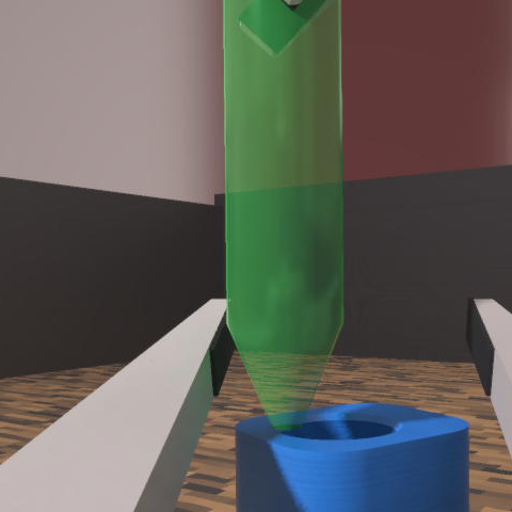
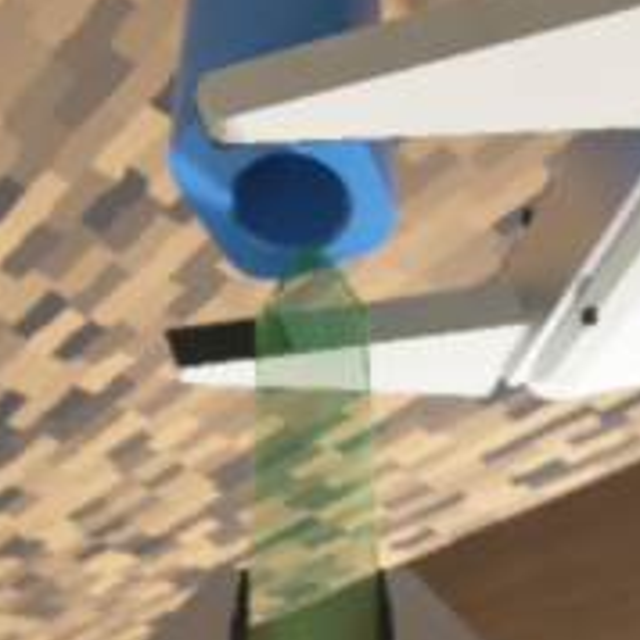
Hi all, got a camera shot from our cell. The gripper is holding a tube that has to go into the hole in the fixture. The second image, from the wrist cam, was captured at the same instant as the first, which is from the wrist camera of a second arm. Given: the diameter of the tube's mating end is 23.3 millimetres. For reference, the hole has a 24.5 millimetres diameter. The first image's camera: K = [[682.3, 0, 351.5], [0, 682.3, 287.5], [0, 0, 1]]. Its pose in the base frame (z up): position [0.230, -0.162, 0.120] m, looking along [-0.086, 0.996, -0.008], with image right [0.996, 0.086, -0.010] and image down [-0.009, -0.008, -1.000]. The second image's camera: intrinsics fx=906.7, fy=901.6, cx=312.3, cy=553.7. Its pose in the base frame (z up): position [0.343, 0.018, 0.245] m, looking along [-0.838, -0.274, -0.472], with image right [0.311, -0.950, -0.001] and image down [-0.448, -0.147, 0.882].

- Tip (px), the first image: (286, 427)
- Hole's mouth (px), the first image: (338, 425)
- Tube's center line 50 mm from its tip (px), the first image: (284, 177)
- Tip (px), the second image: (313, 252)
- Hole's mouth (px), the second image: (289, 206)
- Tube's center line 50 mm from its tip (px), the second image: (312, 437)
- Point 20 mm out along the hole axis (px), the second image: (288, 275)
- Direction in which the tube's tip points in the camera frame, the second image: [0.00, -0.88, 0.47]
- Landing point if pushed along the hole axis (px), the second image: (313, 248)
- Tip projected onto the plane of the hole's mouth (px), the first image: (286, 433)
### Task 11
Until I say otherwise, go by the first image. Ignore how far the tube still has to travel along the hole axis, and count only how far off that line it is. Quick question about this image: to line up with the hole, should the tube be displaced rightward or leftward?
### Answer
It should be displaced rightward.
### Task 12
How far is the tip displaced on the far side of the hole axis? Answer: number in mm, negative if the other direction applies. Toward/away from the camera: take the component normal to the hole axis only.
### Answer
-7
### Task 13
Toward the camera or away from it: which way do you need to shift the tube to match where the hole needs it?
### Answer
Away
